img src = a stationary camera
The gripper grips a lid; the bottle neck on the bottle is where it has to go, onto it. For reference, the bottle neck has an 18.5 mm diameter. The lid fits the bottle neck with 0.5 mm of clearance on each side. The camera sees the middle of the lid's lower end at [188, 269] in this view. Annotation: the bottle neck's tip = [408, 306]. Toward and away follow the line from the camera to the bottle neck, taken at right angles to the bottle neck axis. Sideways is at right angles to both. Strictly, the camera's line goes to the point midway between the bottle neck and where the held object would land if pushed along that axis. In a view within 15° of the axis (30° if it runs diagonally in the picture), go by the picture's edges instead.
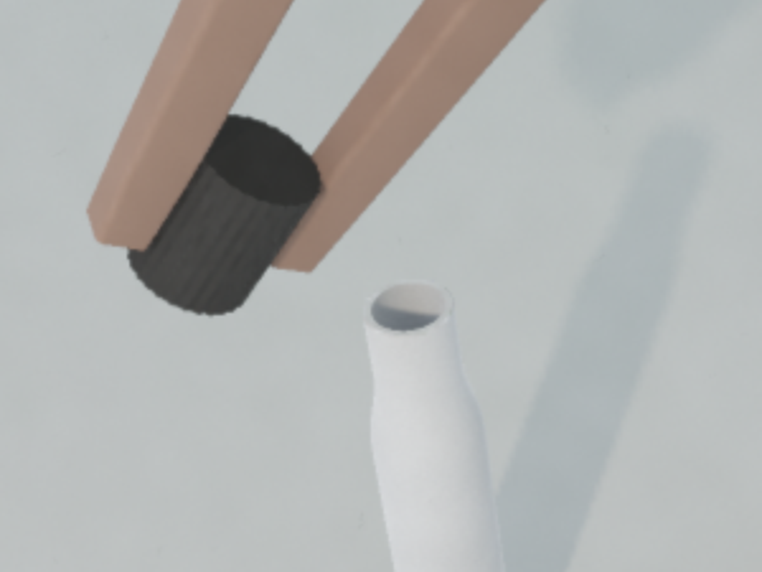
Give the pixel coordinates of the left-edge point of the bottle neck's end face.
[362, 315]

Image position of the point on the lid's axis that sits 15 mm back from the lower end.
[224, 215]

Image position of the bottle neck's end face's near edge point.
[415, 335]

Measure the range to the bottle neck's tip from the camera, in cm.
44.4 cm

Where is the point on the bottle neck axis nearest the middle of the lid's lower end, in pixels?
[391, 200]

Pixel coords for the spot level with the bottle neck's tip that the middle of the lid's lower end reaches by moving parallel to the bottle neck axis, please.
[215, 377]

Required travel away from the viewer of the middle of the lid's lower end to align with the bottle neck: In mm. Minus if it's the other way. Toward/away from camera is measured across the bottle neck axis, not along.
10

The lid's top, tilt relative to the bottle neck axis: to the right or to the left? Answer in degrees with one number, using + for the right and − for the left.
34

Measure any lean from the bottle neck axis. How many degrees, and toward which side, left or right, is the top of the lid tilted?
34 degrees, right
